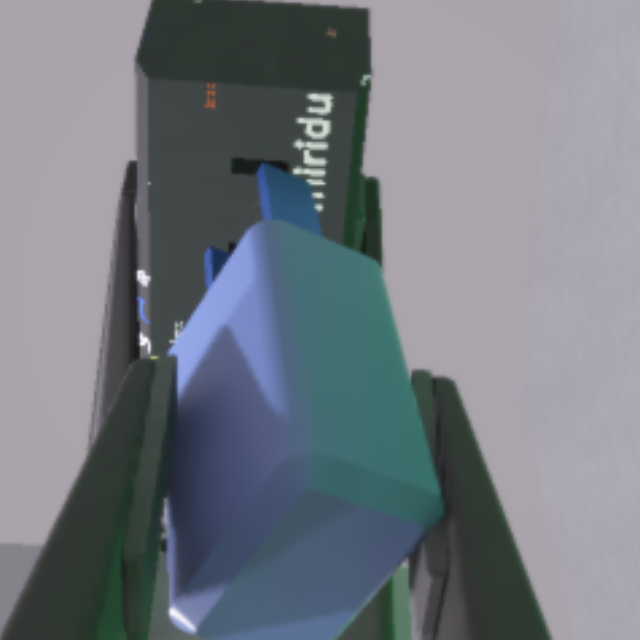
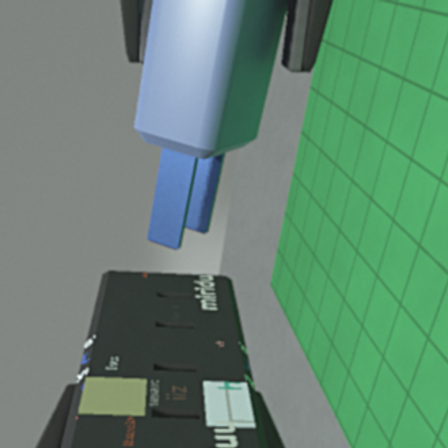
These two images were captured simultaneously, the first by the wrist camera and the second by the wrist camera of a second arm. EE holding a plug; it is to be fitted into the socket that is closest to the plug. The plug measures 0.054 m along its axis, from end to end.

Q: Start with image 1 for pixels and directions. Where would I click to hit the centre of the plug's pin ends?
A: (256,218)

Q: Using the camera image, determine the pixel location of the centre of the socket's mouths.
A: (257,210)

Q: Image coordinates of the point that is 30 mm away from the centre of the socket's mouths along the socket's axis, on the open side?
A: (243,361)

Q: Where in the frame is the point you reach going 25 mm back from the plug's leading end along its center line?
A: (275,355)

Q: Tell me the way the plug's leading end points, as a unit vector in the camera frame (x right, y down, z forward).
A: [-0.12, -0.60, 0.79]

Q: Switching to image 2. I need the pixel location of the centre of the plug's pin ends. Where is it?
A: (178,237)

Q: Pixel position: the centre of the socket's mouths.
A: (174,309)

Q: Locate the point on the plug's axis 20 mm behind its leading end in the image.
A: (199,130)

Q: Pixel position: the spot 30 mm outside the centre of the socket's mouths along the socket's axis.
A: (183,148)

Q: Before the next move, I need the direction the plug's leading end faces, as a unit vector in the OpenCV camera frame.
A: [-0.18, 0.87, 0.46]

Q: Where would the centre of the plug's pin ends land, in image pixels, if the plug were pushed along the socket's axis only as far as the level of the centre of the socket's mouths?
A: (175,294)

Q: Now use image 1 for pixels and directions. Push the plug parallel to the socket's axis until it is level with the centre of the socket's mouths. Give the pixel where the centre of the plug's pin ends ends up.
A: (261,165)

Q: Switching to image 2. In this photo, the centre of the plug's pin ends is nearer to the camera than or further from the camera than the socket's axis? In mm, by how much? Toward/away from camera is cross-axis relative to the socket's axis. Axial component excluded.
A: 7 mm further

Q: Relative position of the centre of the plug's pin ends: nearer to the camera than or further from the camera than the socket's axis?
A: further

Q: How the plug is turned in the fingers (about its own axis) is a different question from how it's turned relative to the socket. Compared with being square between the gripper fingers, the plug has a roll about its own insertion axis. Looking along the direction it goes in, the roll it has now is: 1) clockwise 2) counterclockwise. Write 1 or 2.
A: 1

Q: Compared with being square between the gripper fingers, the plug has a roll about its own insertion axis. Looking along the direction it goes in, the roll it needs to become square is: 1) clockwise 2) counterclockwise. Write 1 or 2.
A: 2

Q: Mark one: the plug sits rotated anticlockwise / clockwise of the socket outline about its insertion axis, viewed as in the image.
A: clockwise

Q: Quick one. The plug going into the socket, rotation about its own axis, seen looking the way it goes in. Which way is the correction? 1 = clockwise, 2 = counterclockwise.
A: 2

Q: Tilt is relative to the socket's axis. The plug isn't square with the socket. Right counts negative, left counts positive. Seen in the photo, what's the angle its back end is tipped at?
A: -7.4°

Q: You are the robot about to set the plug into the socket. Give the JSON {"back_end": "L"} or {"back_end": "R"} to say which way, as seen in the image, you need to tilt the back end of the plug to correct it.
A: {"back_end": "L"}
